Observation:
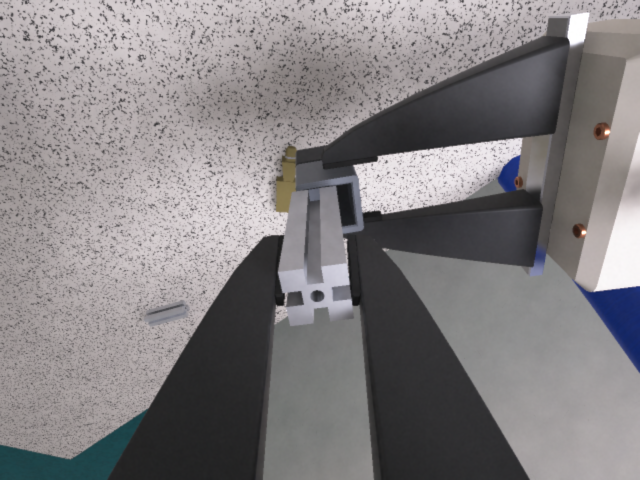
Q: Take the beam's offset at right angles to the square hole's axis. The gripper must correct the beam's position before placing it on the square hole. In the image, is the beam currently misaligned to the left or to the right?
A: To the left
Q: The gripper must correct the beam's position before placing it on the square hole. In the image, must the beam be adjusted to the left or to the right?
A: To the right
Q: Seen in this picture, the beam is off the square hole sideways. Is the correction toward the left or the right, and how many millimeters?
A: Toward the right, 4.8 mm
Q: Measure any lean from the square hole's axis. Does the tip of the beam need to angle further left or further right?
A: Further left
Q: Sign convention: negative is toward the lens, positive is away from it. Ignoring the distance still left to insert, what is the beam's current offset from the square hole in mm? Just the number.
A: -1.8
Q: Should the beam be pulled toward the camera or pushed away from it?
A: pushed
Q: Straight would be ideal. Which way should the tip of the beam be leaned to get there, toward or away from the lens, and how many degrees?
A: Toward the lens, 4°
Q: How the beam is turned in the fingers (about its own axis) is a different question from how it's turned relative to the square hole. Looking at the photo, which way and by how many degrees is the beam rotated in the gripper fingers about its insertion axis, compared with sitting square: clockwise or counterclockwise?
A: counterclockwise, 8°
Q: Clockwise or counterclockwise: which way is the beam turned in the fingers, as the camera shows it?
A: counterclockwise
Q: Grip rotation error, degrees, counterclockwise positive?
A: +8°
